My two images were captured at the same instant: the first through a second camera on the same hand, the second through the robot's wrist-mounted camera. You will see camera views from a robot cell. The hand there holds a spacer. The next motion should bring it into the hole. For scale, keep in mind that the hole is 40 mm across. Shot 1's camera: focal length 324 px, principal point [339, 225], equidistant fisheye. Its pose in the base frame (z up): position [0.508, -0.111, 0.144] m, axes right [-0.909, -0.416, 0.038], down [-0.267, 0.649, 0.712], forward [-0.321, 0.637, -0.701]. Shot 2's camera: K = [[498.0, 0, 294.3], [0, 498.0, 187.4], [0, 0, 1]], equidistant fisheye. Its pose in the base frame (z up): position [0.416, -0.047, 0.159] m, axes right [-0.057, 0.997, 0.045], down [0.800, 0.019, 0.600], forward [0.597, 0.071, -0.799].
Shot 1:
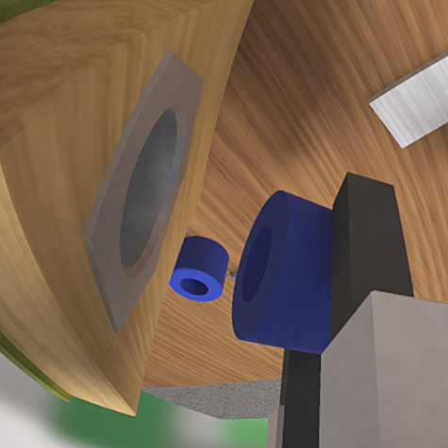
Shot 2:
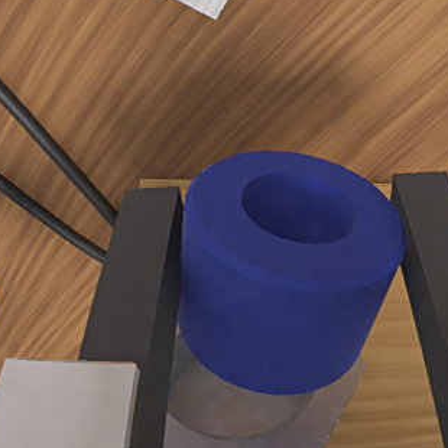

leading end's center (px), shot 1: [255, 263]
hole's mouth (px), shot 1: [156, 191]
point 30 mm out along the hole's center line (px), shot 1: [270, 224]
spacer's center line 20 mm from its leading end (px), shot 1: [322, 282]
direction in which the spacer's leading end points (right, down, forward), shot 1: [-0.84, -0.31, -0.45]
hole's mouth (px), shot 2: [235, 365]
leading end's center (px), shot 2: [272, 315]
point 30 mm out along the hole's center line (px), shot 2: [230, 290]
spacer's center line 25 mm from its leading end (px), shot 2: [295, 222]
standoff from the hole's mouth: 29.2 mm
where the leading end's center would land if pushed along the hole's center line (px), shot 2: [269, 385]
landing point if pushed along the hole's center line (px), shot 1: [147, 233]
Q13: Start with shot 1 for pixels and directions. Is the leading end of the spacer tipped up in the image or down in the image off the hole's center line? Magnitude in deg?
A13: up, 2.6 degrees
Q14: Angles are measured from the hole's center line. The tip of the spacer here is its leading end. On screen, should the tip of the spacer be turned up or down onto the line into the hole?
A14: down
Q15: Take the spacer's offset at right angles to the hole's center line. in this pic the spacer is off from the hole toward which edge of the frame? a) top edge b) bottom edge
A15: b
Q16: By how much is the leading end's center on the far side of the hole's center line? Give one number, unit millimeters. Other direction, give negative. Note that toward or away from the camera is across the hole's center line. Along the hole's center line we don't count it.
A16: 2.8
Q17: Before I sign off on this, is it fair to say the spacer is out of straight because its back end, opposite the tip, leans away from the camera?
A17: Yes
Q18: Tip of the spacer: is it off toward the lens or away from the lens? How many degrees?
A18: Toward the lens, 8.2°
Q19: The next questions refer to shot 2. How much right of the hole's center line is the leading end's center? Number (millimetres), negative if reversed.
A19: 8.8
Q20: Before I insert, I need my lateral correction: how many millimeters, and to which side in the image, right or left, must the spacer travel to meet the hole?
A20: 8.8 mm, left
